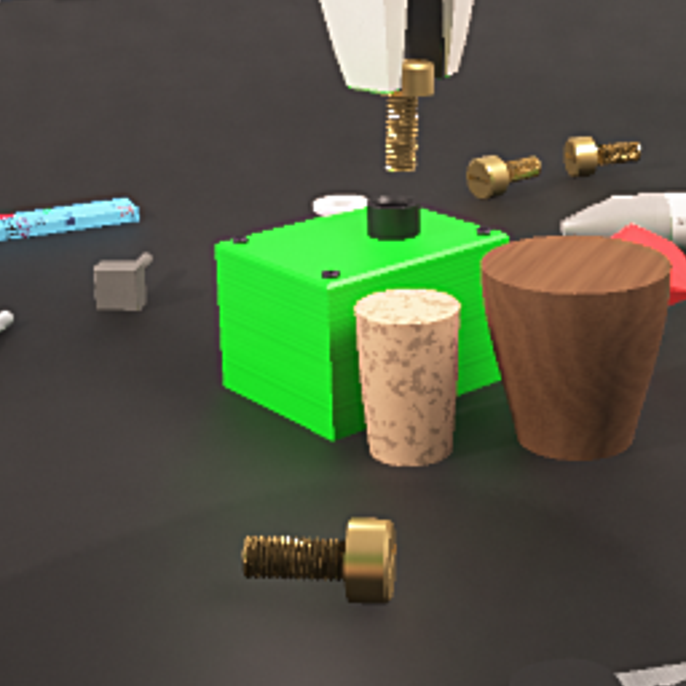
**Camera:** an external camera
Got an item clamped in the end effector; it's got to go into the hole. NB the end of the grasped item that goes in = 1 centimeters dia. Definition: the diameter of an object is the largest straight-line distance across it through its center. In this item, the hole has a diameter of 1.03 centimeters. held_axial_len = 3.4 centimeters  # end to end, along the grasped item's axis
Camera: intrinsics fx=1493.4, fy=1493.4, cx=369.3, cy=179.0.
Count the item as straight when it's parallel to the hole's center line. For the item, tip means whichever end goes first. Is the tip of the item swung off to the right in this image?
No.
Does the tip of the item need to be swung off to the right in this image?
Yes.
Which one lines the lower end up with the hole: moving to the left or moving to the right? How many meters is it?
left, 0.003 m
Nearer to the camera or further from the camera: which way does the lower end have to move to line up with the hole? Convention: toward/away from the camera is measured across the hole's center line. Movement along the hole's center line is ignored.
nearer
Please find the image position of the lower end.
[400, 169]
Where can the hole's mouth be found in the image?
[392, 201]
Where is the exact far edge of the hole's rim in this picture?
[392, 197]
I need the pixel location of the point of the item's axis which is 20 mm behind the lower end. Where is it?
[402, 106]
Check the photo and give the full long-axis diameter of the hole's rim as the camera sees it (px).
33 px
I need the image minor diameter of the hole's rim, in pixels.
9 px
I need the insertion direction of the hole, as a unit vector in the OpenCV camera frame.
[0.03, 0.97, 0.25]
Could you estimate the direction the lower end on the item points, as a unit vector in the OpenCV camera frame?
[-0.03, 0.98, 0.19]
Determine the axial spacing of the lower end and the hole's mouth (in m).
0.008 m
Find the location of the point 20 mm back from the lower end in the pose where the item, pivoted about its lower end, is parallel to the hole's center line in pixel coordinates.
[398, 107]
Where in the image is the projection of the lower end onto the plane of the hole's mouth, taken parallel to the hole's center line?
[401, 192]
